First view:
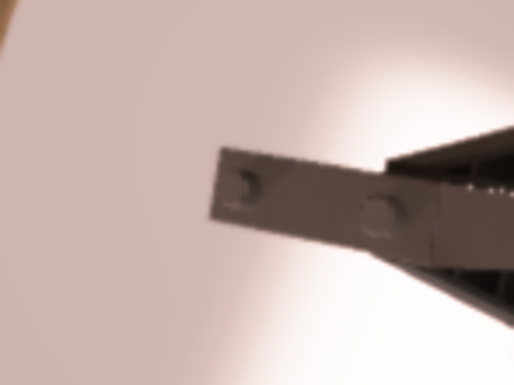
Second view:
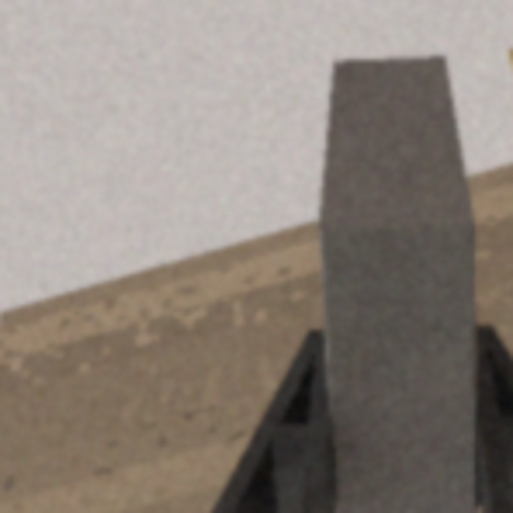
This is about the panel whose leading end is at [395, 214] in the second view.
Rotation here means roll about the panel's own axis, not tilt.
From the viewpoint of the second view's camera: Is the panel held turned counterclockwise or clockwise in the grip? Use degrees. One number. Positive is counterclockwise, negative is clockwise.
0.0
